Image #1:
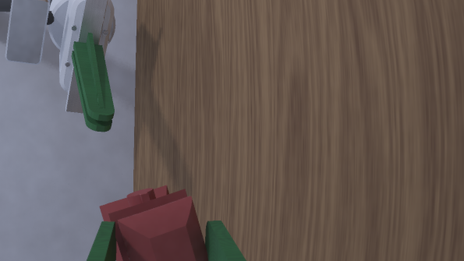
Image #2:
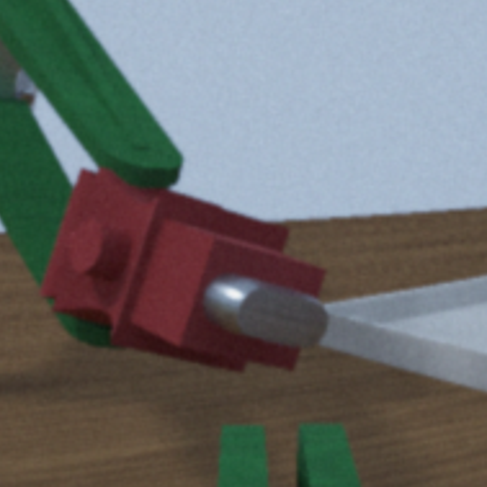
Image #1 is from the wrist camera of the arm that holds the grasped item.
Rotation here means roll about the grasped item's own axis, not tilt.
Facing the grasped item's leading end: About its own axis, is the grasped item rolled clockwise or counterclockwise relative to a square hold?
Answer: Clockwise
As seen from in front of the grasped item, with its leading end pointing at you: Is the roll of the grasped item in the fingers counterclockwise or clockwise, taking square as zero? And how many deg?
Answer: Clockwise, 16.4 degrees
